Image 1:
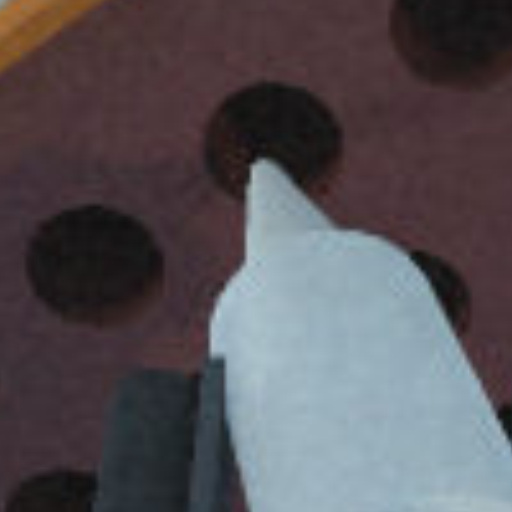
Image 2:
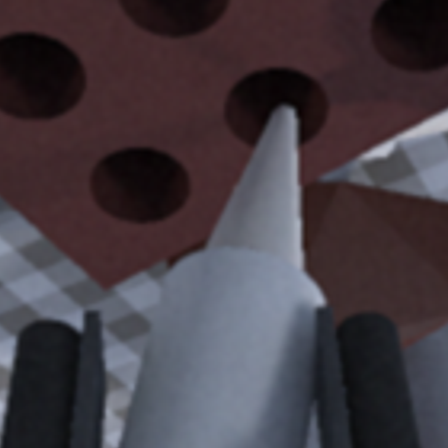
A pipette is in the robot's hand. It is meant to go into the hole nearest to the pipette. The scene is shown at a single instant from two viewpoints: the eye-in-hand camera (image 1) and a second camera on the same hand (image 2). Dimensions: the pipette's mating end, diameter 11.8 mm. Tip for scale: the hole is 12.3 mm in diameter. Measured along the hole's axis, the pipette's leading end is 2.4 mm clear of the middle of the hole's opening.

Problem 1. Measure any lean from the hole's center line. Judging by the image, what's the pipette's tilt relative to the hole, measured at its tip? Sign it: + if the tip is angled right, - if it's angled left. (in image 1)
-11°
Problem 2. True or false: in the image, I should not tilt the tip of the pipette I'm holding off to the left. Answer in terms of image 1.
True
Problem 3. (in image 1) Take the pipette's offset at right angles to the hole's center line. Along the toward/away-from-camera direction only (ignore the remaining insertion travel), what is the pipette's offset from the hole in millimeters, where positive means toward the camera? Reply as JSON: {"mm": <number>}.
{"mm": -1.3}
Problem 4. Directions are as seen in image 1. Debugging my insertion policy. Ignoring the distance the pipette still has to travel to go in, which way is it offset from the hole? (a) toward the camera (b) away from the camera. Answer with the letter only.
b
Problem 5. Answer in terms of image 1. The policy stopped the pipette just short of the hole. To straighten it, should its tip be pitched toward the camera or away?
Its tip should be pitched toward the camera.
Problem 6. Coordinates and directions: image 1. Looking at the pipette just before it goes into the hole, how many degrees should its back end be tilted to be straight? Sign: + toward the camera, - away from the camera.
-3°
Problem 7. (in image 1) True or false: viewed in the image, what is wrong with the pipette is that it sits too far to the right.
False
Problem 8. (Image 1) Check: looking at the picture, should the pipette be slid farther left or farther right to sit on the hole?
Farther right
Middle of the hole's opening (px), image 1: (273, 148)
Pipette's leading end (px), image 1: (263, 172)
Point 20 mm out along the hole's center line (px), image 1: (263, 252)
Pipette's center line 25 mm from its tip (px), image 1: (312, 301)
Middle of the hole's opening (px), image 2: (276, 110)
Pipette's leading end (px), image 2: (284, 114)
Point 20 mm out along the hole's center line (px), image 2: (285, 226)
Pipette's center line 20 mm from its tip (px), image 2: (259, 234)
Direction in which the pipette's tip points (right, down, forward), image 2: [0.12, -0.71, 0.70]
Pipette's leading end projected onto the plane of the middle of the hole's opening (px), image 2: (283, 101)
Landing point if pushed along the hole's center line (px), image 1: (265, 161)
